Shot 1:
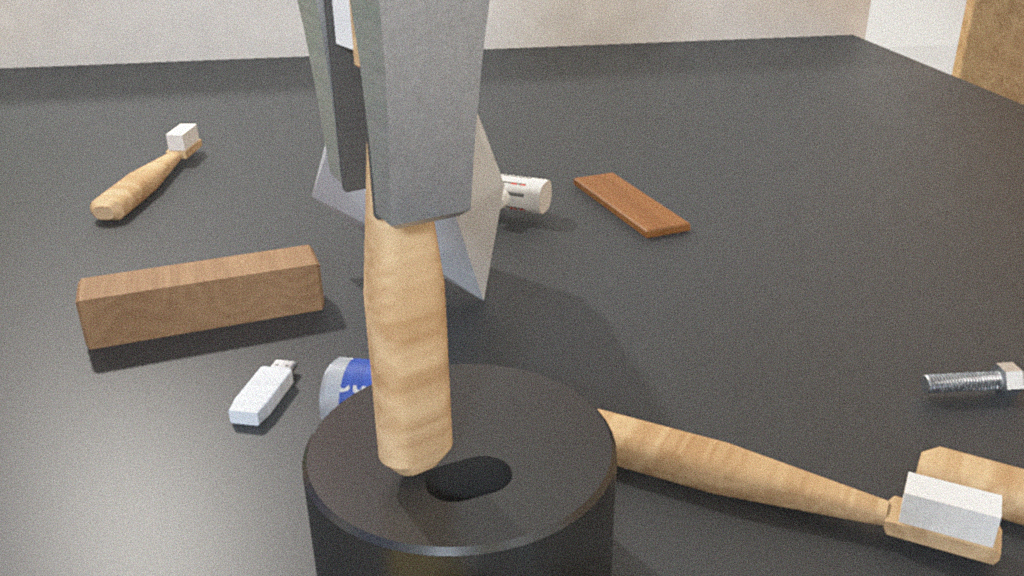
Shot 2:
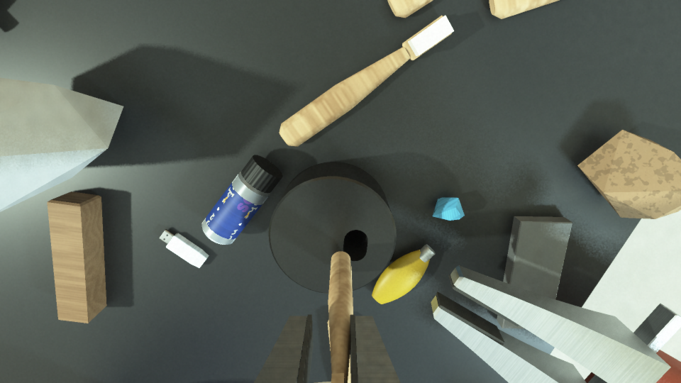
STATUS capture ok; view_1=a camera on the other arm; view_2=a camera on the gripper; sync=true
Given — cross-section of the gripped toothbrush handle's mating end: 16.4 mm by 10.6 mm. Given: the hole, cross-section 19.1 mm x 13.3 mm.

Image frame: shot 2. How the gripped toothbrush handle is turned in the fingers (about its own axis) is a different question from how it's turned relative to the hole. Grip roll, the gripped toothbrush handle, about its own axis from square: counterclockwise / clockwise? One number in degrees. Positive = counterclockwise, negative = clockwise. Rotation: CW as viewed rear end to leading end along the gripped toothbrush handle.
6
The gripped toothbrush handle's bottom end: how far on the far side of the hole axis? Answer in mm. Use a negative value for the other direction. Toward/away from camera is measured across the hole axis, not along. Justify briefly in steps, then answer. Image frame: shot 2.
Shot 2: leading end at (341, 261), hole at (355, 245)
Shot 1: leading end at (417, 463), hole at (469, 478)
Let g be the gap along the axis, d the offset away from shot 2's camera, and s the offset to the right in shot 2
s ≈ -7.9 mm
In shot 2 it looks 8.1 mm out along the axis: 0.43 g + 0.9 d + 0.04 s = 8.1
In shot 1 it looks 3.6 mm out along the axis: 0.79 g - 0.27 d - 0.55 s = 3.6
Solving: g = 1.9 mm, d = 8.4 mm
Answer: 8.4
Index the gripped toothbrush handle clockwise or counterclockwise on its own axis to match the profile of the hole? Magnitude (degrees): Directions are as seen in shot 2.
Clockwise, 11°
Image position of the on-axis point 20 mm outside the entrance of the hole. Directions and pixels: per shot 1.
(465, 399)
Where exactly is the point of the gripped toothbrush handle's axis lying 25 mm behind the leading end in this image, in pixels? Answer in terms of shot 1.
(409, 364)
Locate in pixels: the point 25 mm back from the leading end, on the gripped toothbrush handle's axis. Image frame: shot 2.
(341, 285)
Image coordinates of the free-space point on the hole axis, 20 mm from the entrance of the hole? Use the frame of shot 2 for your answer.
(356, 263)
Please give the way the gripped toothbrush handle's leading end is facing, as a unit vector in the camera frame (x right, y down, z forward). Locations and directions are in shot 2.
[0.00, -0.29, 0.96]
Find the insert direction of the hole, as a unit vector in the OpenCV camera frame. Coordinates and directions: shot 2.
[0.00, -0.29, 0.96]
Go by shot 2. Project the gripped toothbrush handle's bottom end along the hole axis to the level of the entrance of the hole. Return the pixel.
(341, 259)
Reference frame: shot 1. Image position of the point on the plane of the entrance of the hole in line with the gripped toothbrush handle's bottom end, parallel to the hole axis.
(417, 471)
